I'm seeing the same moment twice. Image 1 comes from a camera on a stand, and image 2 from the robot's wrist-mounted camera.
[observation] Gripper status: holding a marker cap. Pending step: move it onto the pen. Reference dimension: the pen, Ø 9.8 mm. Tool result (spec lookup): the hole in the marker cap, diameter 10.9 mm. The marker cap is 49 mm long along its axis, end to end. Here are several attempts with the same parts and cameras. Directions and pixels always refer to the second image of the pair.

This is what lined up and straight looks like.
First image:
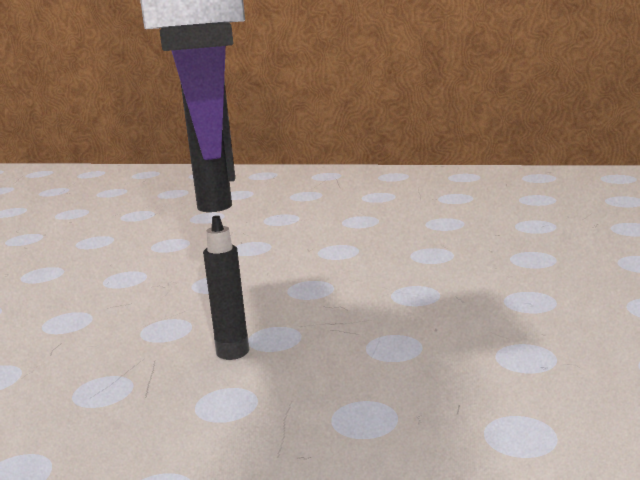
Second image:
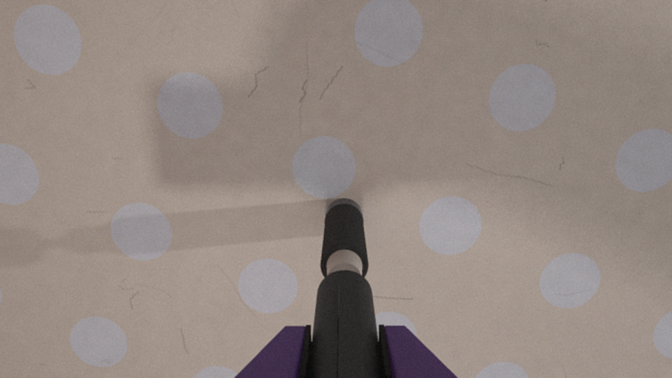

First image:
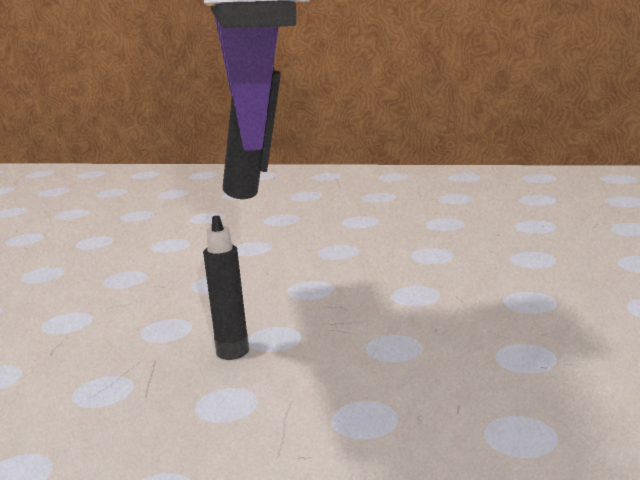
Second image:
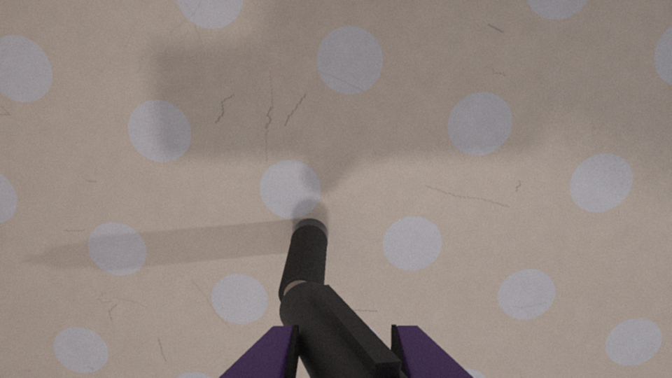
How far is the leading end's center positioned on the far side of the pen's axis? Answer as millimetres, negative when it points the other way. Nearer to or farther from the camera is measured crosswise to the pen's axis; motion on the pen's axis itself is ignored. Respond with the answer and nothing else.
-10.6
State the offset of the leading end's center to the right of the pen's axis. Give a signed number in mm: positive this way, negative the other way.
2.0
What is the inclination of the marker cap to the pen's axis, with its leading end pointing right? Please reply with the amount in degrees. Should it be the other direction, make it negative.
-16
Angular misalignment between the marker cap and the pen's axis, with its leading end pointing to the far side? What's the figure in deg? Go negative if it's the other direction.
14
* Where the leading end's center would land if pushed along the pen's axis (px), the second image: x=309, y=286

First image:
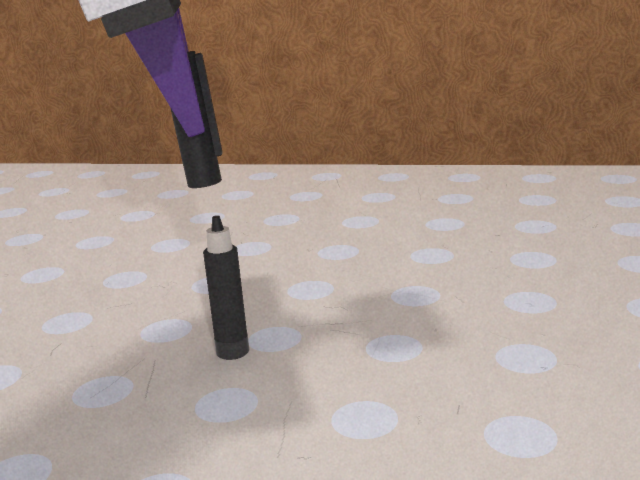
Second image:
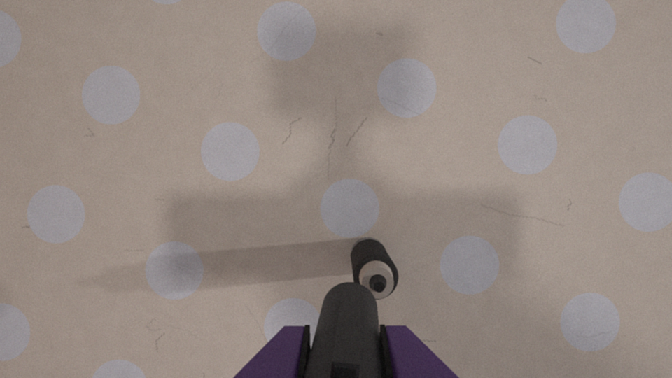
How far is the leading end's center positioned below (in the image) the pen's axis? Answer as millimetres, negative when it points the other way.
2.8
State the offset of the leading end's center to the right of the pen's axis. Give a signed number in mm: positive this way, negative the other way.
-7.9
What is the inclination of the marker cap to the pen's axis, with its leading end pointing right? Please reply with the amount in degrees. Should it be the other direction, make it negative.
2
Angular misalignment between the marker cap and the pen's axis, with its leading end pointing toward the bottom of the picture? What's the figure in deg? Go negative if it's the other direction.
-5
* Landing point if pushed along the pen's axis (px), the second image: x=349, y=297
